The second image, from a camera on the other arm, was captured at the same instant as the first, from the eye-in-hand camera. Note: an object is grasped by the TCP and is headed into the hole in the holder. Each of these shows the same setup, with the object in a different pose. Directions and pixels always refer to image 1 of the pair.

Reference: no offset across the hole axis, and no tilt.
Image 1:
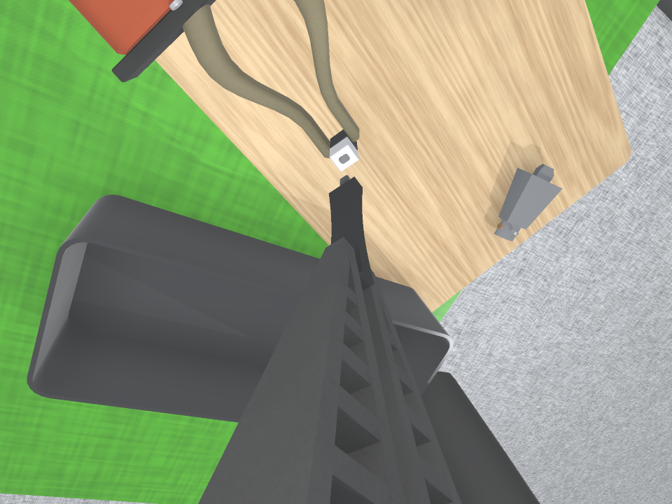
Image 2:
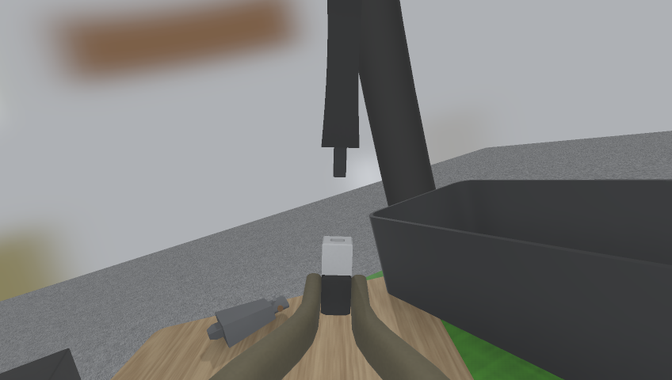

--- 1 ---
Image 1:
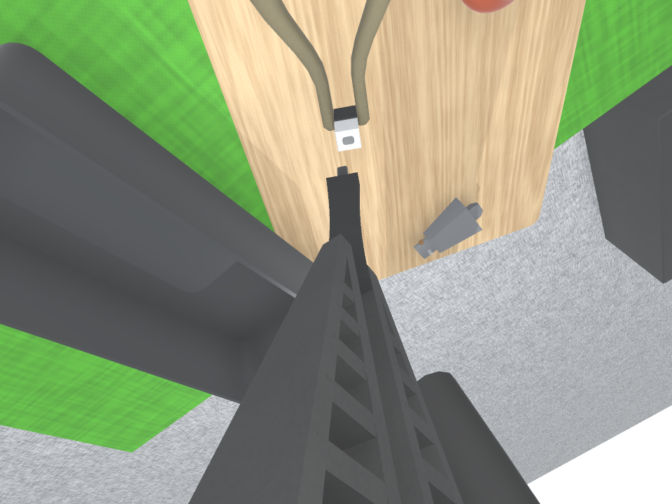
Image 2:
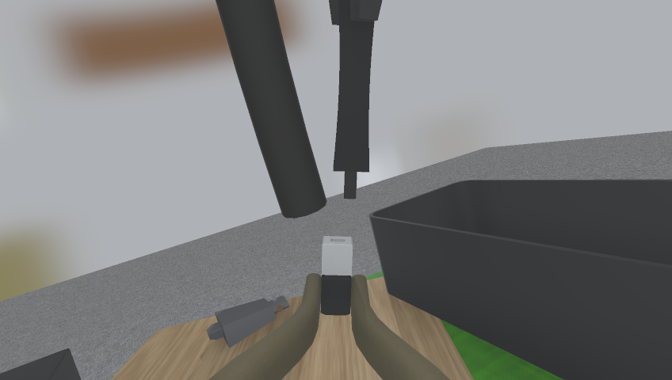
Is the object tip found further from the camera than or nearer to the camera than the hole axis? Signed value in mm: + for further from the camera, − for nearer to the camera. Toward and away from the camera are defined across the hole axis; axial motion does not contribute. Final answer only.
+5.0
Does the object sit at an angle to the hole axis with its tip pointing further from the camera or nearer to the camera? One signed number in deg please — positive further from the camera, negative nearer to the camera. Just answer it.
+3
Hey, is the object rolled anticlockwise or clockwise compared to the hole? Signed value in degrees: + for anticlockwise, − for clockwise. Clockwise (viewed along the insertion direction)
+1
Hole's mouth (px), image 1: [348, 140]
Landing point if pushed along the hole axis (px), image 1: [341, 153]
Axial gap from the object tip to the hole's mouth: 12.4 mm
